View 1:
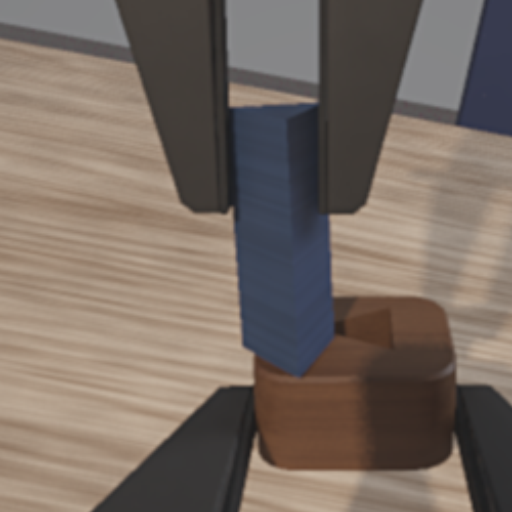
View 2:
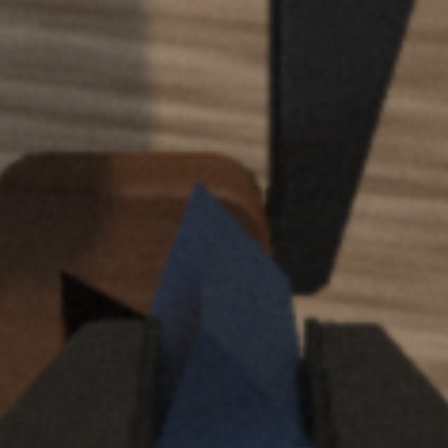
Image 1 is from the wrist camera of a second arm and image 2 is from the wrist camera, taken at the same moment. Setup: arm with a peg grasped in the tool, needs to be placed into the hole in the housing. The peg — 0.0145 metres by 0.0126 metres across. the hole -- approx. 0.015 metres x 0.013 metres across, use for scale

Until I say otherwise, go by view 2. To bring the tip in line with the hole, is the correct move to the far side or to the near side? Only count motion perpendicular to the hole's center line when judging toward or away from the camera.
Far side
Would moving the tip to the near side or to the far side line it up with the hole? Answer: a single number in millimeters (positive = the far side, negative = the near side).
10.2
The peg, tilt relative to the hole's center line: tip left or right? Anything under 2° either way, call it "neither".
neither
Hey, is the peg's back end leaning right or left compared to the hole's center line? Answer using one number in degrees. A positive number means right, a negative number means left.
1.3
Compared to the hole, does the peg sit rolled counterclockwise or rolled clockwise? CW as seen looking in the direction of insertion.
Clockwise
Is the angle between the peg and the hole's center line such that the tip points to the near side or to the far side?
Near side
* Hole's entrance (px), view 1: [365, 327]
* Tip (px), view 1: [291, 353]
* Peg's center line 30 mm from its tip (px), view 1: [281, 160]
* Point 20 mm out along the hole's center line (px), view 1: [365, 211]
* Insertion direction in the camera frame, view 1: [0.01, 0.93, 0.38]
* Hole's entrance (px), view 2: [103, 337]
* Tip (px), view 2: [212, 254]
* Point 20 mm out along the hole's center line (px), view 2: [89, 413]
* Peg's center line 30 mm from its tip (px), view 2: [219, 379]
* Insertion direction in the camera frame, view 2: [-0.01, -0.18, 0.98]
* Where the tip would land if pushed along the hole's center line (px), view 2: [212, 252]
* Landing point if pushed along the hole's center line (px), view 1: [291, 356]
